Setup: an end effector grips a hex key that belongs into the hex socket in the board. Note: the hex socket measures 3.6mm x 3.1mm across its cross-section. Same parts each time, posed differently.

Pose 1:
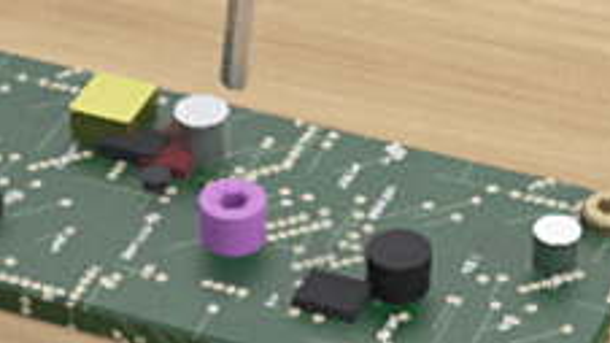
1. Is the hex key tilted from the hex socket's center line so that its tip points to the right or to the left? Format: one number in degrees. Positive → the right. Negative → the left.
-6
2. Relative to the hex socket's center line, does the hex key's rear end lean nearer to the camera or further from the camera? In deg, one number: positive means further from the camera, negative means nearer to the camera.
-2
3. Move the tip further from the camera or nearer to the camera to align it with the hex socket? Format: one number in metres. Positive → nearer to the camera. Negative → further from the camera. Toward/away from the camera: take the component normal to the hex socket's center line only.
0.0031
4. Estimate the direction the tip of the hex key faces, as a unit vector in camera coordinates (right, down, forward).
[-0.06, 0.64, 0.76]

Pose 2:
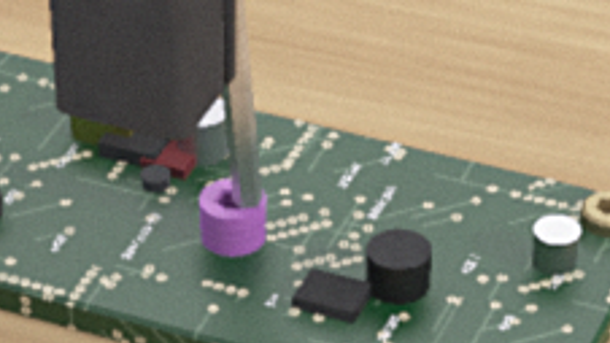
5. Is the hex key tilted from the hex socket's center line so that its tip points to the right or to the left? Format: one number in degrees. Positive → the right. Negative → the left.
4
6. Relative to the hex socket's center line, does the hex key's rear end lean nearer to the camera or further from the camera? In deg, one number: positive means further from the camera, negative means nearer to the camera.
-5
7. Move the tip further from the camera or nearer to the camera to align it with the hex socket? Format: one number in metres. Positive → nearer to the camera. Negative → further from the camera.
-0.0008
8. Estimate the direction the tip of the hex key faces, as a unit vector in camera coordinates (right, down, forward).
[0.11, 0.61, 0.78]

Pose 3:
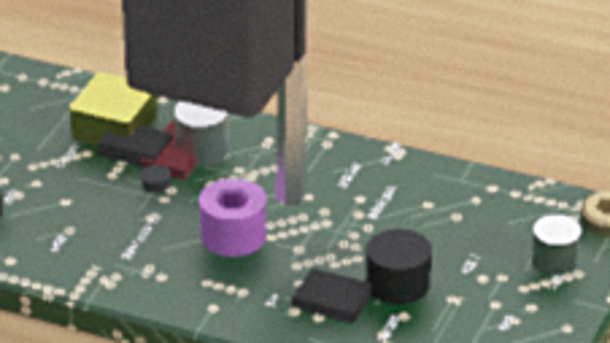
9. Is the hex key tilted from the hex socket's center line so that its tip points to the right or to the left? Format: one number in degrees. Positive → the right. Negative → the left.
0
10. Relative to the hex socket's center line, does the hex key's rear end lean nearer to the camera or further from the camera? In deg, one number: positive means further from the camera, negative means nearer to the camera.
0
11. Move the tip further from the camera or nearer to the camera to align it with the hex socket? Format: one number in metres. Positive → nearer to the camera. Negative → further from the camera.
-0.0025
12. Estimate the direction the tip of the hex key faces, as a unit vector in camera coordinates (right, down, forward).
[0.04, 0.67, 0.74]

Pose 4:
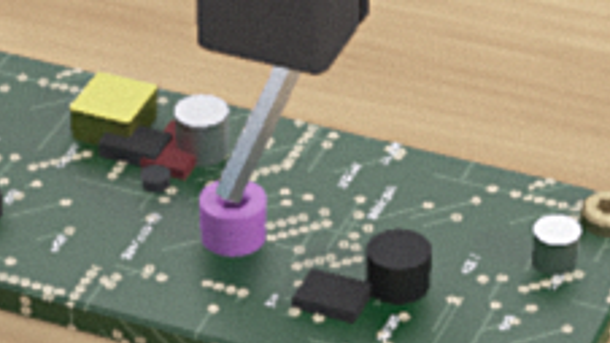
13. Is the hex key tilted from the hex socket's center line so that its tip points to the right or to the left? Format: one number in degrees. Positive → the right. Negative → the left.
-26
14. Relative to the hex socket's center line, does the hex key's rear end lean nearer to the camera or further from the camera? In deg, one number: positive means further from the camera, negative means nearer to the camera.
18
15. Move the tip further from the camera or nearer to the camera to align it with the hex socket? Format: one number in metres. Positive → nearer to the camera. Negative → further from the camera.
-0.0018
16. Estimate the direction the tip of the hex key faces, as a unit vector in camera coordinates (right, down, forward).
[-0.40, 0.79, 0.46]

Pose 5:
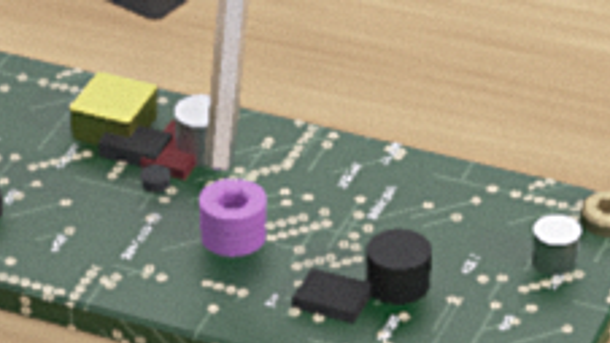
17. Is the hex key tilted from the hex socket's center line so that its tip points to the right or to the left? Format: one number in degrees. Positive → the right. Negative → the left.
-6
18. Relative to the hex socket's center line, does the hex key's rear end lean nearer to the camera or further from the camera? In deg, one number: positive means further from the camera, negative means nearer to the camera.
16
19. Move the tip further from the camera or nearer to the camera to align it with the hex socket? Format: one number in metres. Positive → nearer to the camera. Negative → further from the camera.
-0.0014
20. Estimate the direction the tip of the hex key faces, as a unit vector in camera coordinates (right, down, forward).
[-0.07, 0.85, 0.52]
